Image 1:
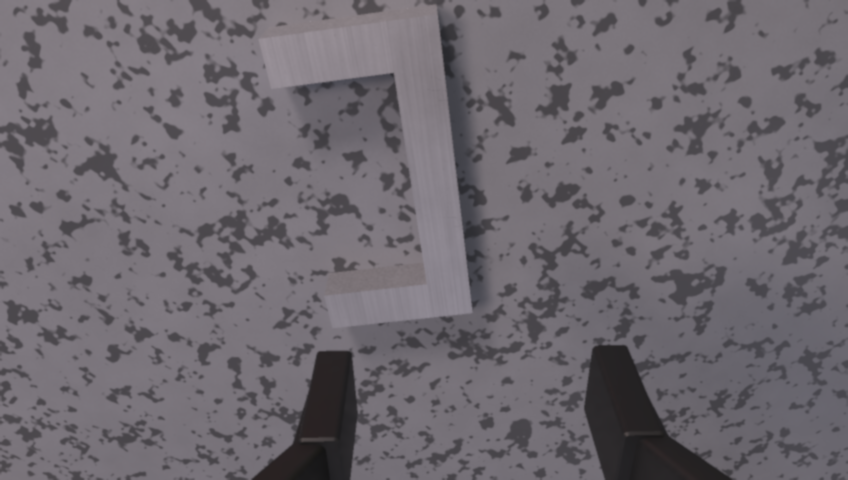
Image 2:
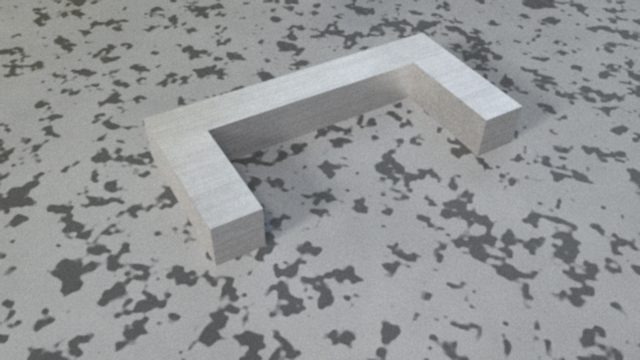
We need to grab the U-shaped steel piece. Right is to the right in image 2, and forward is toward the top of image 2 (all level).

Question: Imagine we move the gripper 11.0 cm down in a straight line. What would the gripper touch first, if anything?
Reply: Nothing
